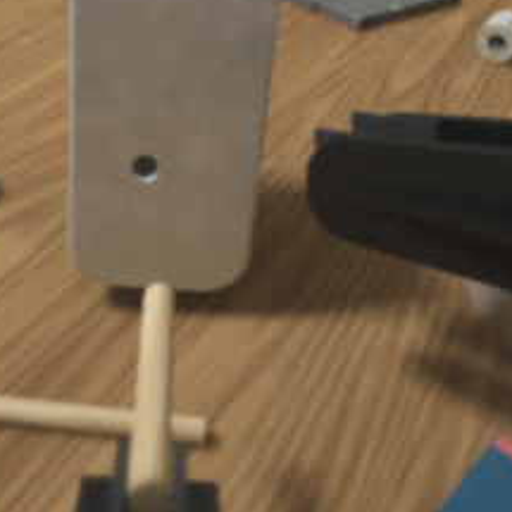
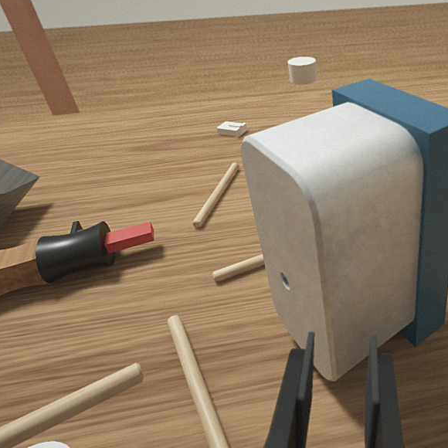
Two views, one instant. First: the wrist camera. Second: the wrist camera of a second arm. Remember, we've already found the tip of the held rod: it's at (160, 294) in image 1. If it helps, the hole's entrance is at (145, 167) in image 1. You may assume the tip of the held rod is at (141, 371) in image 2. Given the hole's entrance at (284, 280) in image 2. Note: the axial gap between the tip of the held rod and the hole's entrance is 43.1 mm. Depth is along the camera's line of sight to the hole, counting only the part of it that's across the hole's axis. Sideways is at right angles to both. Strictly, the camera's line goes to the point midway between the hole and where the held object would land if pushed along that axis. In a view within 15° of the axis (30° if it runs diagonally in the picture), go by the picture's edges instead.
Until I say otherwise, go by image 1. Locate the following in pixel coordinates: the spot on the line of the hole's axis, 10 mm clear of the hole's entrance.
(142, 194)
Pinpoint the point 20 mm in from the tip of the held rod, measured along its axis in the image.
(155, 373)
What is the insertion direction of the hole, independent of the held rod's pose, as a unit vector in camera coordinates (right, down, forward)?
[0.01, -0.44, 0.90]
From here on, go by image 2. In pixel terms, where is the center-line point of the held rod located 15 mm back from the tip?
(68, 406)
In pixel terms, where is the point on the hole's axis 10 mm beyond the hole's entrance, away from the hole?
(255, 297)
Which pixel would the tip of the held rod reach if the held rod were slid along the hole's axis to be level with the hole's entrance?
(291, 284)
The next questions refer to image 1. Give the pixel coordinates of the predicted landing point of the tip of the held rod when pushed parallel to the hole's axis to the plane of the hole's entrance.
(169, 158)
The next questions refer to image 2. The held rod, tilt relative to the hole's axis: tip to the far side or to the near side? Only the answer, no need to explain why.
Far side
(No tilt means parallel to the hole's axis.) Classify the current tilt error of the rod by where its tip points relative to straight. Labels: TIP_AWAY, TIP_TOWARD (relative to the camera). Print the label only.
TIP_AWAY
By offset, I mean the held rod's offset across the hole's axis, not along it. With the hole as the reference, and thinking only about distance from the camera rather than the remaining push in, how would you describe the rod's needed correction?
Further from the camera
